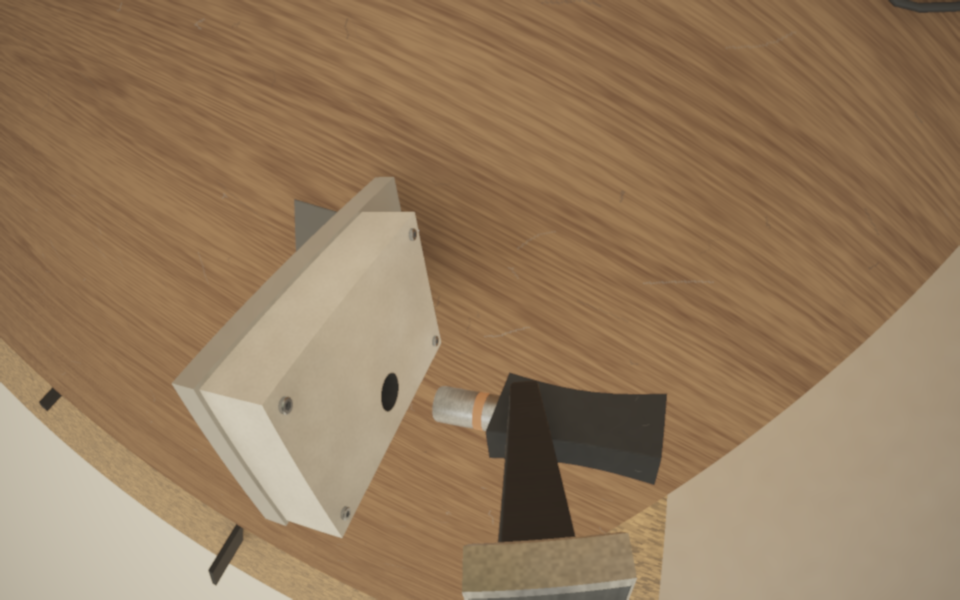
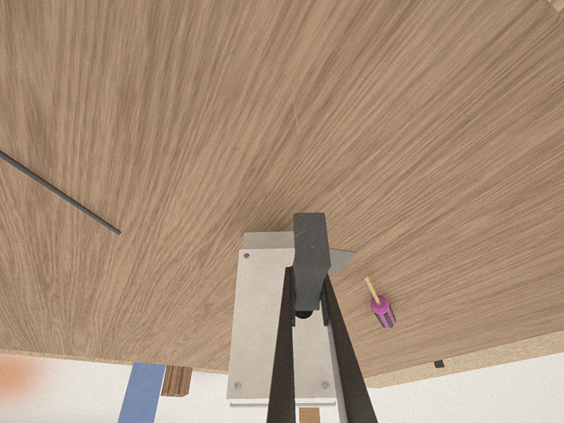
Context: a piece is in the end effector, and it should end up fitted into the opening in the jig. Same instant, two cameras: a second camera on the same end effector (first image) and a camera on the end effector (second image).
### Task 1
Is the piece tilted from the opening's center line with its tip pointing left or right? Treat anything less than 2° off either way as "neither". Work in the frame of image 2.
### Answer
neither
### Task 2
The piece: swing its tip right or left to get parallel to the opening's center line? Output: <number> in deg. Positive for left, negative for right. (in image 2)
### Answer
-1
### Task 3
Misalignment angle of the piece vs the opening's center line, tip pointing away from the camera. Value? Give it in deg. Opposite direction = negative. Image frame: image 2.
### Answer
+2
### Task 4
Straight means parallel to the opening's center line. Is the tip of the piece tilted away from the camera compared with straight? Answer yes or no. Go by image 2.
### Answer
yes
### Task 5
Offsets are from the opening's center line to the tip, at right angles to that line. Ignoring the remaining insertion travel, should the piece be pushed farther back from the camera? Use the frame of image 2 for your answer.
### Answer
Yes.
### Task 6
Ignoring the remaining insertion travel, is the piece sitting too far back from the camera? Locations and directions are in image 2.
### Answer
No.
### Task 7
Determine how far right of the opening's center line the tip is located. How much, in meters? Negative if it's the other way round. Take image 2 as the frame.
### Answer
+0.0002
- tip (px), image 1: (439, 403)
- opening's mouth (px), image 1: (390, 392)
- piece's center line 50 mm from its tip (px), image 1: (605, 430)
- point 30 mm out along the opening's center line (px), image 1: (480, 405)
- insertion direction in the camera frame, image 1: [-0.95, -0.07, 0.29]
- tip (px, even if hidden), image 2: (303, 299)
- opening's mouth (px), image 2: (302, 308)
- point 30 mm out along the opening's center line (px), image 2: (304, 287)
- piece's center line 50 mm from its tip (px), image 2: (308, 258)
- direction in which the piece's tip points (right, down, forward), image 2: [0.03, 0.59, 0.81]
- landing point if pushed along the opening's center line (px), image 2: (303, 310)
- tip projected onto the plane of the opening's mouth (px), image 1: (388, 395)
